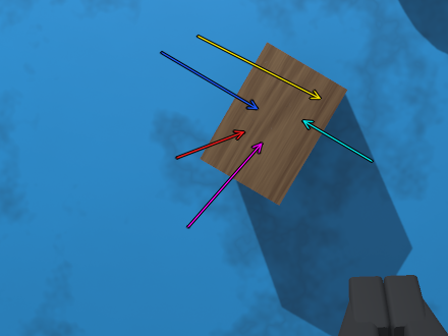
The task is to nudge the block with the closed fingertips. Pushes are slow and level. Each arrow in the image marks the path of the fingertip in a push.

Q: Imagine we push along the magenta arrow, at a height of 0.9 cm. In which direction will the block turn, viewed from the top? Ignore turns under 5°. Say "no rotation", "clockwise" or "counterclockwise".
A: no rotation
